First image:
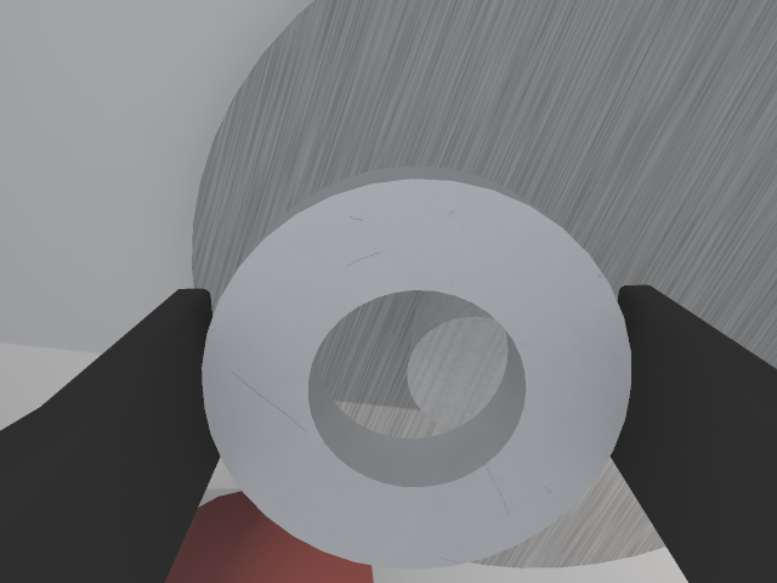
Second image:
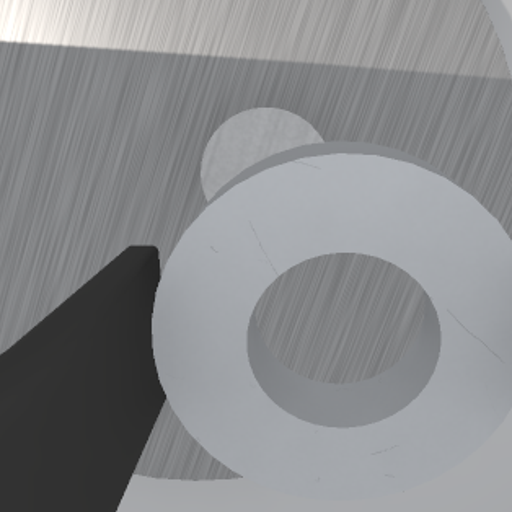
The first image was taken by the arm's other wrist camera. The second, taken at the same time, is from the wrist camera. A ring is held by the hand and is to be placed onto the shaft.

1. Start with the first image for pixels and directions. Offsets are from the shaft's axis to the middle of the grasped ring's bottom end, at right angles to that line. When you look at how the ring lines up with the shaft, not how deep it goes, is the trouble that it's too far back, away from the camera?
No

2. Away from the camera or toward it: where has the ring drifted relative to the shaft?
Toward it

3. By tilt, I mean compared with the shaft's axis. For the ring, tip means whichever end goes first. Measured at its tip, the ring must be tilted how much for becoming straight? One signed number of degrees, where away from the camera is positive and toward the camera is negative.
-5°

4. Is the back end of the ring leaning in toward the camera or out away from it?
toward

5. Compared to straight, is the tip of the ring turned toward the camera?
No

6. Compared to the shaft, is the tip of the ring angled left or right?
Left.

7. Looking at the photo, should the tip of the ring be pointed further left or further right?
It should be pointed further right.

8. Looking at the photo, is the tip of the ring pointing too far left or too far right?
It's pointing too far left.

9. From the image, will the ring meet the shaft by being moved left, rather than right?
No

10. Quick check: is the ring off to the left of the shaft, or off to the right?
It's off to the left.

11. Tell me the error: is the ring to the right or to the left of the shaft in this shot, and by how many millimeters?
To the left, 9.4 millimeters
